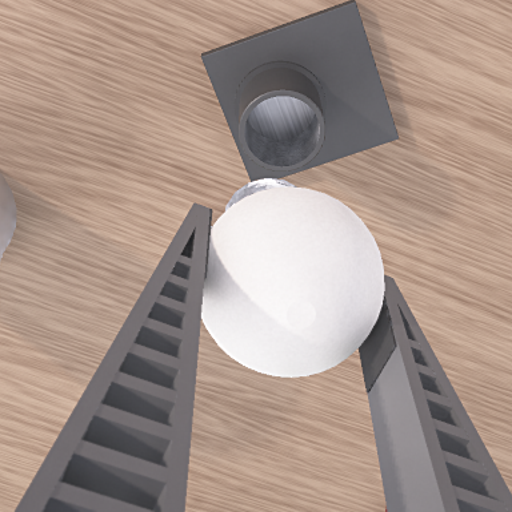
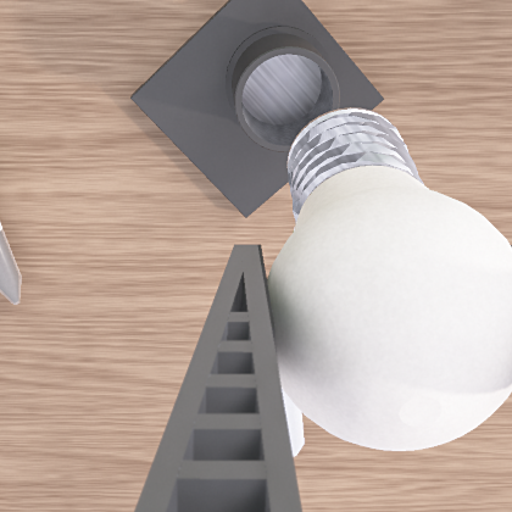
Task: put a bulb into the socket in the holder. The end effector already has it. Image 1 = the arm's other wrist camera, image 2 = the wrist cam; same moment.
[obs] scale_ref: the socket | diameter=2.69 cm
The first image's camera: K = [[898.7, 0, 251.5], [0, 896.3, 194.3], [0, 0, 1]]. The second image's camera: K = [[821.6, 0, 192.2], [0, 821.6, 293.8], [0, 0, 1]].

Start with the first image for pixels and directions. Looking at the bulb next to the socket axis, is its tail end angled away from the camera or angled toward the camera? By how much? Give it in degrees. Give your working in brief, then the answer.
If it were straight, the bulb would be seen about 27° from end-on
It's seen about 16° from end-on
Its tail end leans 27 - 16 = 11° toward the camera, so its leading end points away from the camera
Final answer: 11° toward
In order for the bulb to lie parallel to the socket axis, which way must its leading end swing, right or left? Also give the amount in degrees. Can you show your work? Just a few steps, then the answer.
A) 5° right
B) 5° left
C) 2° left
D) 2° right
Leading end at [267, 220]
50 mm back along its center line: [287, 276]
If it were straight, that would be at [270, 316]
The difference has a component of 18.9 px right
At about 4.3 px/mm, that's 18.9 / 4.3 = 4.4 mm
Its tail end leans asin(4.4 / 50) = 5° that way, so its leading end points left
Final answer: A
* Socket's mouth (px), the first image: [282, 132]
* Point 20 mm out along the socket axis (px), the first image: [284, 153]
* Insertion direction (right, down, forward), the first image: [0.00, -0.42, 0.91]
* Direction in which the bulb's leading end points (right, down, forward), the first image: [-0.07, -0.23, 0.97]
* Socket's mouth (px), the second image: [287, 101]
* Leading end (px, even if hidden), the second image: [344, 159]
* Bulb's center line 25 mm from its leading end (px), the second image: [363, 223]
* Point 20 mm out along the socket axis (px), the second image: [294, 117]
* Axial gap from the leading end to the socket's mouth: 70.4 mm
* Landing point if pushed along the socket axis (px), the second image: [307, 92]
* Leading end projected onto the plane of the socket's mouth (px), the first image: [264, 132]
